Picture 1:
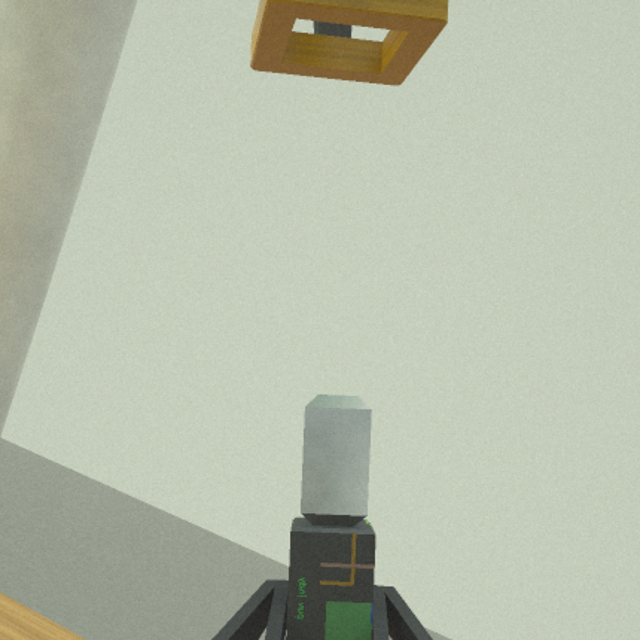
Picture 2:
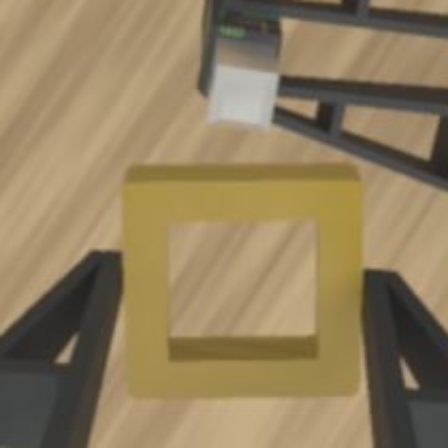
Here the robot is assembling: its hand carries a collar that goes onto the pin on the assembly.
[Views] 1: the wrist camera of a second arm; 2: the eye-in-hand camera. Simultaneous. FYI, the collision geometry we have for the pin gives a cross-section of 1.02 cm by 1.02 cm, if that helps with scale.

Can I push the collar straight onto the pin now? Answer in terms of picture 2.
No. Roll the collar 9.7° clockwise, as seen from its back end. Then push it straight on.

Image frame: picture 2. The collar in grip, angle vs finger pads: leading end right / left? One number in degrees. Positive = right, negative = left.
-2.8

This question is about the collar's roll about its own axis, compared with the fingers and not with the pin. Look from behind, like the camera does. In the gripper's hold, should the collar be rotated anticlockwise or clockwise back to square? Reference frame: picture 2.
It should be rotated clockwise by 3.6 degrees.
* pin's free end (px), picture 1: (337, 395)
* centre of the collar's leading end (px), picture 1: (341, 48)
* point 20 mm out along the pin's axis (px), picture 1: (343, 269)
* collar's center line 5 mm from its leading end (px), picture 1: (343, 17)
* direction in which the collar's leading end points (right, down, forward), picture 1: [-0.04, 1.00, 0.00]
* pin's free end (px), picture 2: (243, 103)
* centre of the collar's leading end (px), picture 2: (242, 269)
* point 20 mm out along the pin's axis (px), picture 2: (245, 148)
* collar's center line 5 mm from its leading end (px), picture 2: (243, 289)
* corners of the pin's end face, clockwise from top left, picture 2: (227, 82), (265, 88), (259, 124), (220, 118)
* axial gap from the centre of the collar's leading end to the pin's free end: 55.5 mm
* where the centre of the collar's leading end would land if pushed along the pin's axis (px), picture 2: (235, 112)
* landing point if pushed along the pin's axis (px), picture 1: (327, 395)
